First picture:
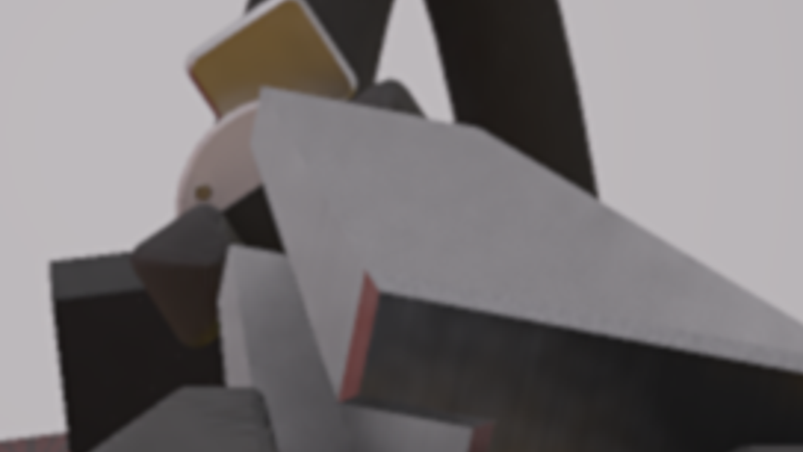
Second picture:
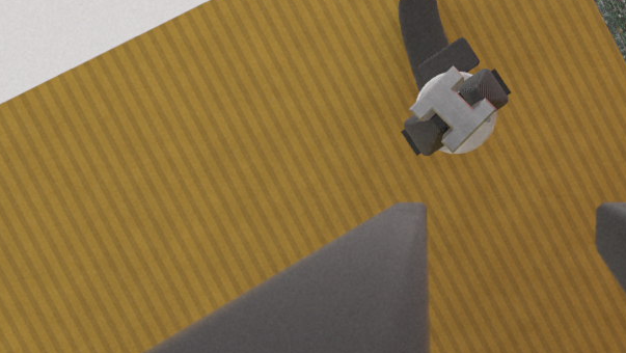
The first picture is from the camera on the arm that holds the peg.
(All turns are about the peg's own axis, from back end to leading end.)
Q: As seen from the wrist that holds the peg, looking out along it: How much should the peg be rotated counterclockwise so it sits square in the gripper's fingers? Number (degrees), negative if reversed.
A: 11
